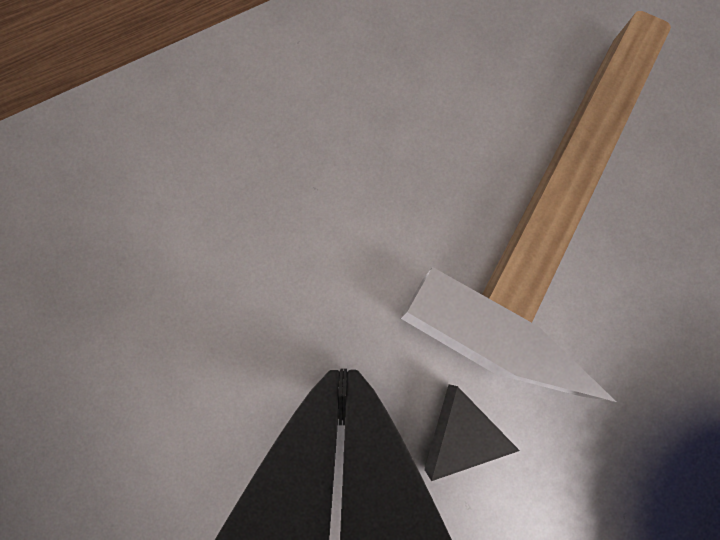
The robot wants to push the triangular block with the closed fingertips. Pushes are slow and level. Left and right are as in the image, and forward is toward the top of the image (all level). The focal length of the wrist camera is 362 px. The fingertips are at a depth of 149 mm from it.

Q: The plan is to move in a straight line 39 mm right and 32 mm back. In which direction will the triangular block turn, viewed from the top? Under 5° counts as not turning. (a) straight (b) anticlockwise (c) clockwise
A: b

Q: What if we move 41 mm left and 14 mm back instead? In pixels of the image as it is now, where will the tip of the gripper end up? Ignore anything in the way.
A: (241, 419)
